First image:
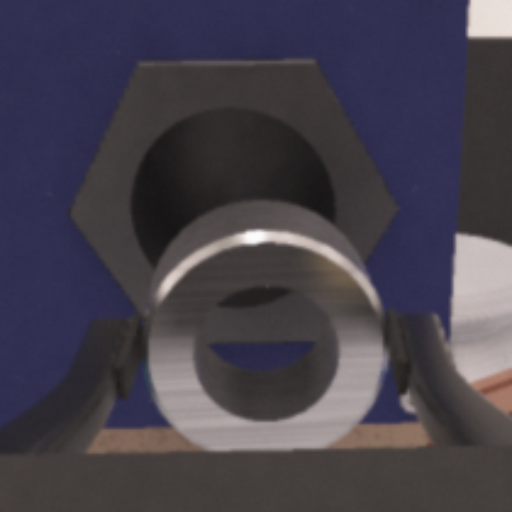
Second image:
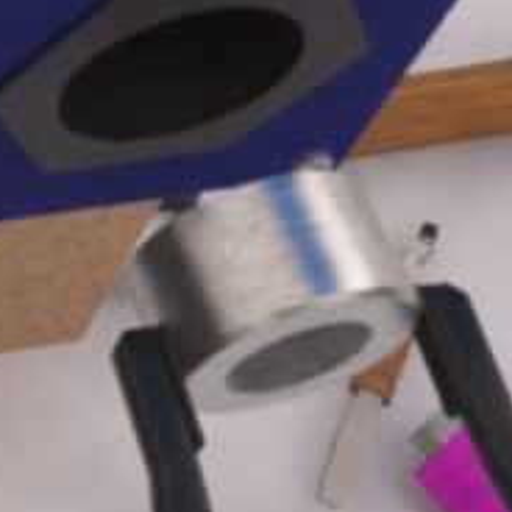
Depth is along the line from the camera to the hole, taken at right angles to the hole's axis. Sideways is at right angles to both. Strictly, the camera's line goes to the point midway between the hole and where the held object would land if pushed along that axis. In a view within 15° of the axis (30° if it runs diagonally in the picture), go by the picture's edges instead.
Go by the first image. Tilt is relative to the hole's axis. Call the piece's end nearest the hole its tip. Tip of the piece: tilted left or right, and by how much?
Left by 3°
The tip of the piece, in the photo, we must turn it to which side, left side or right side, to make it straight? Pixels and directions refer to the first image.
right
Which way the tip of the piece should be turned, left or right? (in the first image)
It should be turned to the right.
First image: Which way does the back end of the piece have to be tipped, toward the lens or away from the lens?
Away from the lens
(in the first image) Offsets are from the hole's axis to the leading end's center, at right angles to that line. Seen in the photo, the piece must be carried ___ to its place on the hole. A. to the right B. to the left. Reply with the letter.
B
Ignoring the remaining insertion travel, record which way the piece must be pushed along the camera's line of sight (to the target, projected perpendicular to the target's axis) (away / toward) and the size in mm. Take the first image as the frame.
Toward, 8 mm
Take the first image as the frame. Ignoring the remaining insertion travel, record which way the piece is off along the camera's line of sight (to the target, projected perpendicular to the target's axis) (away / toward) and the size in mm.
Away, 8 mm
